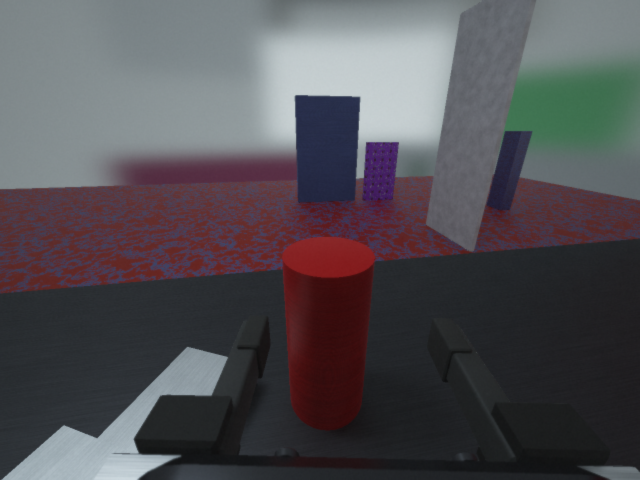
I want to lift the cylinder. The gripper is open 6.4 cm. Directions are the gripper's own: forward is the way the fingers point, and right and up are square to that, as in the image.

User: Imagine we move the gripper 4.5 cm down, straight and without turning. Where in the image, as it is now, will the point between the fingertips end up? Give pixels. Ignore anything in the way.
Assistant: (344, 407)

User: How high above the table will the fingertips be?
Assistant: 4.8 cm

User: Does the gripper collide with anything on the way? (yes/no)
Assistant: no
